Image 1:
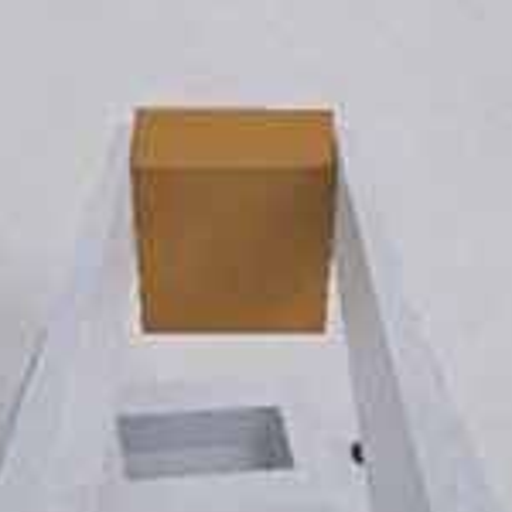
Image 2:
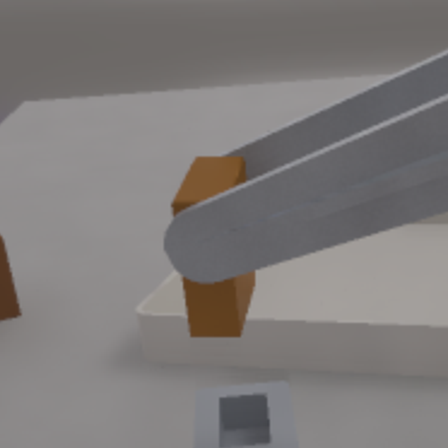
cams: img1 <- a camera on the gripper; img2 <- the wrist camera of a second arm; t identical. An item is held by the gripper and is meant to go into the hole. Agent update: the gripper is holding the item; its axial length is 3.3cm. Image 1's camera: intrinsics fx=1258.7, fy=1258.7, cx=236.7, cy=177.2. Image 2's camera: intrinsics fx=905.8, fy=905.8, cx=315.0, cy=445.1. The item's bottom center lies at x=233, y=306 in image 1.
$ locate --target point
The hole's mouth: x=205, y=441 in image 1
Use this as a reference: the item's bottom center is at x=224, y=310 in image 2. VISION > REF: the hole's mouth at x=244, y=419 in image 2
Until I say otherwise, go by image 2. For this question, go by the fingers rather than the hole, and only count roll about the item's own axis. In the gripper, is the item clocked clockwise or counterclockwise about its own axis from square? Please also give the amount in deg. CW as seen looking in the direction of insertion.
0°

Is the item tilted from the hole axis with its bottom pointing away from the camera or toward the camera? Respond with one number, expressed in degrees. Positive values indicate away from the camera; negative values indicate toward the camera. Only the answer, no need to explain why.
7

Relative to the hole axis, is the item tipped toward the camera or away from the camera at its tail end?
toward

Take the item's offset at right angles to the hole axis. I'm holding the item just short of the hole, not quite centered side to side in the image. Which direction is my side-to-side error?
Leftward.

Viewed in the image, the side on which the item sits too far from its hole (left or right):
Left

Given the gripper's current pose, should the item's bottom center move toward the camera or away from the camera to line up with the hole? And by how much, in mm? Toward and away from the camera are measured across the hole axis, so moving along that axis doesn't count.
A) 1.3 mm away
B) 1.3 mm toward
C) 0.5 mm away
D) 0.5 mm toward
B

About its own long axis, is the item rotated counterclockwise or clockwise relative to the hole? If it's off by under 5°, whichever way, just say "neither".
clockwise

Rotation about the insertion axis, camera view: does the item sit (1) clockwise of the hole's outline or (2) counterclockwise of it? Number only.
1
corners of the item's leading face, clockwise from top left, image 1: x=149, y=279, x=318, y=279, x=322, y=334, x=145, y=334
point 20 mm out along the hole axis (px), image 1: x=219, y=360
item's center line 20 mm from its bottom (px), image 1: x=234, y=208
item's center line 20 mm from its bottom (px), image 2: x=215, y=233
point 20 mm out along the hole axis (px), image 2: x=236, y=348
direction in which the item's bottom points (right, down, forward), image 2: [0.04, 0.79, 0.61]
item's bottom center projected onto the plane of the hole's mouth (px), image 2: x=237, y=417
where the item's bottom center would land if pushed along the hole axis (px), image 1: x=210, y=432

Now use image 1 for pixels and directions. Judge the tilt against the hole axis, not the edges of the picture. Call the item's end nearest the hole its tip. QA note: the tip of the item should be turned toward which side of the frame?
Left

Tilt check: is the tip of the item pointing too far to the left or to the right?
right

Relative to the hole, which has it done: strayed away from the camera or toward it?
away

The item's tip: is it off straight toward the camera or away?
Away, by 3°.

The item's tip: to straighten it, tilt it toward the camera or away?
Toward, by 3°.
